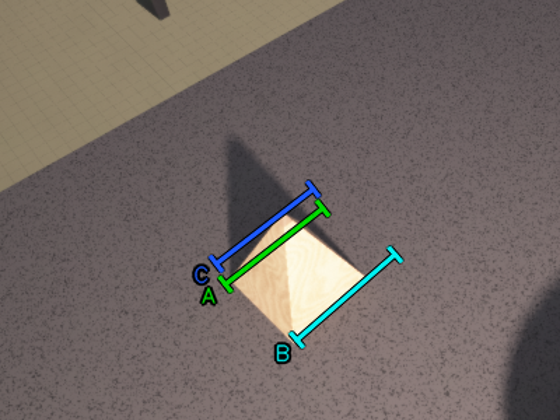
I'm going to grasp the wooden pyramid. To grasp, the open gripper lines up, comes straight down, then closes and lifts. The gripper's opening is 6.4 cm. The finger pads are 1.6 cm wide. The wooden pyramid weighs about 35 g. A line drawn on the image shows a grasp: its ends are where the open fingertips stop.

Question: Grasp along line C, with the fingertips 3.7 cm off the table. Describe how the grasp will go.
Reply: It's held firmly, and lifts cleanly.
